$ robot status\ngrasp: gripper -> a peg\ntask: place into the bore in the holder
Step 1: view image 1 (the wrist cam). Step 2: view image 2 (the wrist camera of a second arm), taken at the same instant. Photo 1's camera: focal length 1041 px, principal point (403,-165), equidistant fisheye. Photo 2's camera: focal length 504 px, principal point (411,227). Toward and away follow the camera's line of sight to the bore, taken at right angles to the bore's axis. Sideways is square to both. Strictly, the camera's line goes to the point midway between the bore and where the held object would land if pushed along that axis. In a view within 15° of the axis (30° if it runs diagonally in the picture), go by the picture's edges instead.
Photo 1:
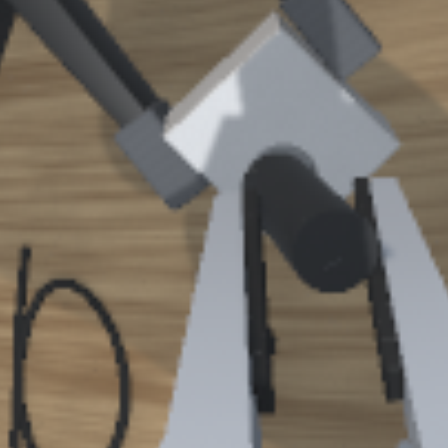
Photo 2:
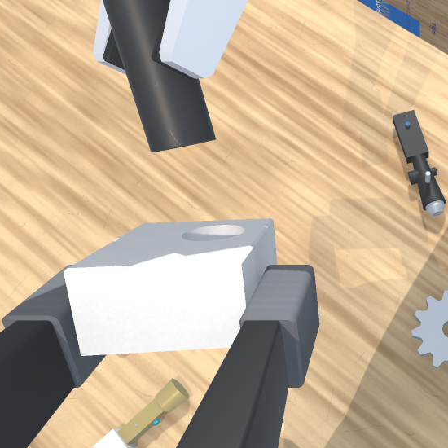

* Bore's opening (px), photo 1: (283,176)
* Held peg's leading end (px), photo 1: (277,187)
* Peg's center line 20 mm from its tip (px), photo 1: (309,222)
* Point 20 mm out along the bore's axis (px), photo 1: (290,218)
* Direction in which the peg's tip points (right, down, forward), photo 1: [-0.33, 0.07, 0.94]
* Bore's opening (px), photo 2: (214,232)
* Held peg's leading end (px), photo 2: (184,145)
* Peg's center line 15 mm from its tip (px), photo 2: (159,63)
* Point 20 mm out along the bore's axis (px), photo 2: (201,134)
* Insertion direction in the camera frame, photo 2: [0.02, 0.97, 0.26]
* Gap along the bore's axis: 18.3 mm
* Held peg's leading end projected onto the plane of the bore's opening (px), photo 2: (196,239)
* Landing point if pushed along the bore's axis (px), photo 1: (272,151)
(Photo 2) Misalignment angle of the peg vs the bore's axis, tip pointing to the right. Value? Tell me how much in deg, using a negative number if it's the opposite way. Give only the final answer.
+9
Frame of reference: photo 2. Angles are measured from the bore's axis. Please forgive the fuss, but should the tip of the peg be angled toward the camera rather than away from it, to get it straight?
No
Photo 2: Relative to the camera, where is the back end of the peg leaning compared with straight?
Away from the camera
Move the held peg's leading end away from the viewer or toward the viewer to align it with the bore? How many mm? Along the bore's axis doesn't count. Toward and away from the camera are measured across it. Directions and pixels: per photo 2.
3.8 mm away
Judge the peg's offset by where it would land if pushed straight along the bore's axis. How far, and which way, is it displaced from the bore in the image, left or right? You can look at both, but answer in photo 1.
1.2 mm left
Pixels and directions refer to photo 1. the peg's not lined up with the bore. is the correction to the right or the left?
to the right
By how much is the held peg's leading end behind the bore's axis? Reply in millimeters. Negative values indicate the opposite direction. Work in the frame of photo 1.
-5.0
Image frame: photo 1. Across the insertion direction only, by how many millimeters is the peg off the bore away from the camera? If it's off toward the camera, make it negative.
-5.0 mm
